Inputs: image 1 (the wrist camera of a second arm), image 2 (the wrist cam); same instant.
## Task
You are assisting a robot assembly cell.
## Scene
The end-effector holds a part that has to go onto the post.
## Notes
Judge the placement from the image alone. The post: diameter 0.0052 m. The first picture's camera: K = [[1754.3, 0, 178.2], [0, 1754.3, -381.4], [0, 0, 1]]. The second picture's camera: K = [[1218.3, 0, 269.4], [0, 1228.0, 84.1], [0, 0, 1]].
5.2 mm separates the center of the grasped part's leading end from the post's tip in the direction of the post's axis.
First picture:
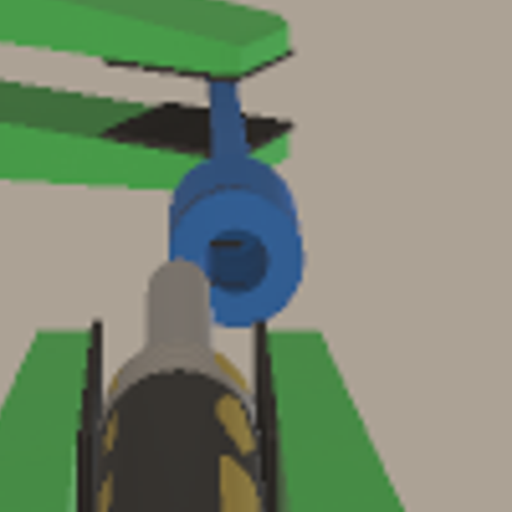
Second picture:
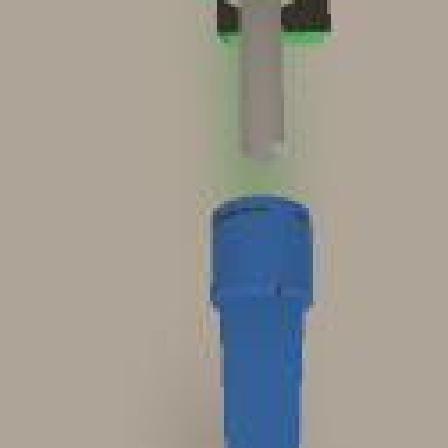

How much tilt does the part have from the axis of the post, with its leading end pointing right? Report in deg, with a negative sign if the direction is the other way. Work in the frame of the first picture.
0

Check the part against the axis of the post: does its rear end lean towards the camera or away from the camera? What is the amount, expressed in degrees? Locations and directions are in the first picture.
towards, 1 degree
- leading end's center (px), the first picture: [236, 261]
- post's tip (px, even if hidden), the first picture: [178, 286]
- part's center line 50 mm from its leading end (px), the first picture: [223, 95]
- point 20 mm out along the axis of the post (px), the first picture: [178, 205]
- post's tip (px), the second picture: [262, 157]
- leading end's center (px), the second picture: [261, 215]
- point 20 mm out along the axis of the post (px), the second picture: [265, 323]
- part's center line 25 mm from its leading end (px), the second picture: [262, 431]
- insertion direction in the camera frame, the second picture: [-0.02, -0.86, 0.51]
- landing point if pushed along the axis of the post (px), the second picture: [261, 176]
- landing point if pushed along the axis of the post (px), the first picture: [238, 284]
